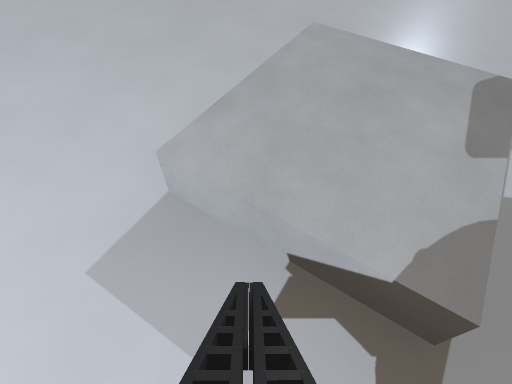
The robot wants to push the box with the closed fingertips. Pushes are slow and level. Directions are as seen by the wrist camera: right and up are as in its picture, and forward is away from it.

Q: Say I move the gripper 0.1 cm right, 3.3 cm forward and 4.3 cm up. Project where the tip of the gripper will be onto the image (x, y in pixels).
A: [252, 179]

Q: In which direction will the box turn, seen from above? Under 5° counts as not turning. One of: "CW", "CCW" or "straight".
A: CW
